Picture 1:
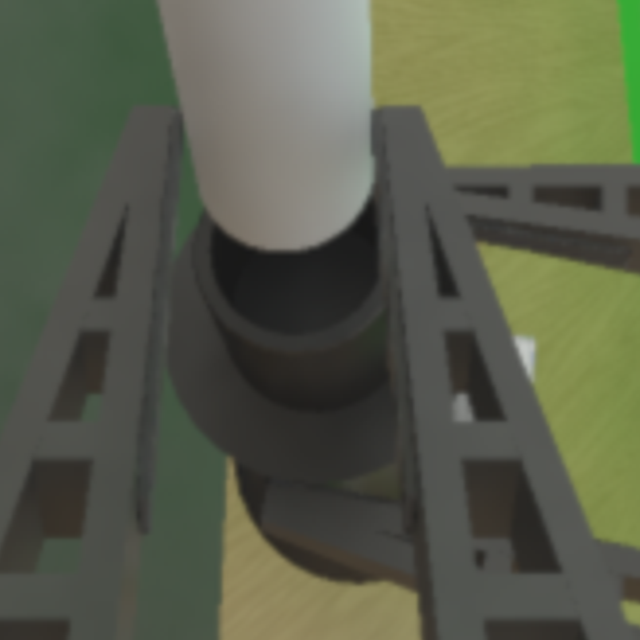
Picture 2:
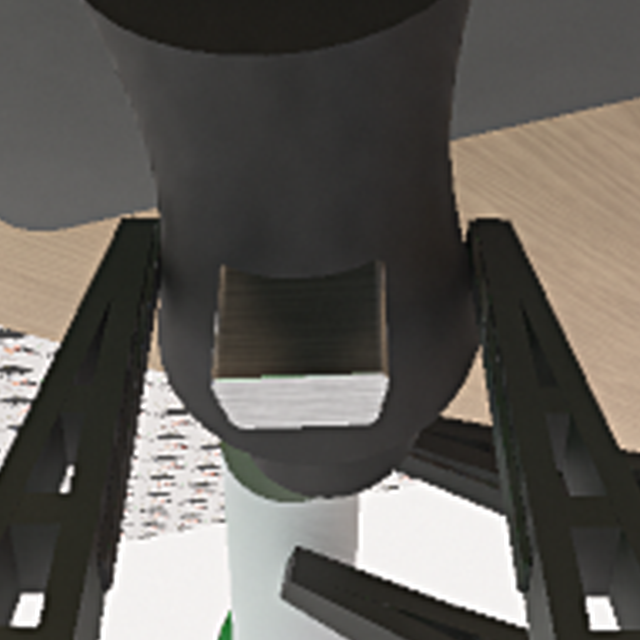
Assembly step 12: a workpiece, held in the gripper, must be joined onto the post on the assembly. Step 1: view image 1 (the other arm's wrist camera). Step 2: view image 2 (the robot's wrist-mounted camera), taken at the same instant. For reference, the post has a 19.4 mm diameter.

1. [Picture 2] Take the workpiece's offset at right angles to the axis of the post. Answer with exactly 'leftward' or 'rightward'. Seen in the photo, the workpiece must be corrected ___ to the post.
leftward
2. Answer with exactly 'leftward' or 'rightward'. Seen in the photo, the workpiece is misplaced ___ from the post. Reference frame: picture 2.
rightward
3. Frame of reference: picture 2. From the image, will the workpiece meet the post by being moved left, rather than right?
Yes
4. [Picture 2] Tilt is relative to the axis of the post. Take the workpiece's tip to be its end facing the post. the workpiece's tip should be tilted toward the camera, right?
yes
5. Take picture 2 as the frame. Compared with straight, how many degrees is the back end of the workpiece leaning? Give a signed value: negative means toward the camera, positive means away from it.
-3°
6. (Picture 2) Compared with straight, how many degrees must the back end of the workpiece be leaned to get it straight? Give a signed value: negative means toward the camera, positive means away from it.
+3°
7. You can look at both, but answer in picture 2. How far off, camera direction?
2 mm too close to the camera.
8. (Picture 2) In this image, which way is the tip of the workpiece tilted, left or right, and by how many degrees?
Right, 4 degrees
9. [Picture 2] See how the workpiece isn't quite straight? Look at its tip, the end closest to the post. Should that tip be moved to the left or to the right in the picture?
Left
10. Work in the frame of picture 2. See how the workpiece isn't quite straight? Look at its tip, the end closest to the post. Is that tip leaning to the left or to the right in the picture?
Right
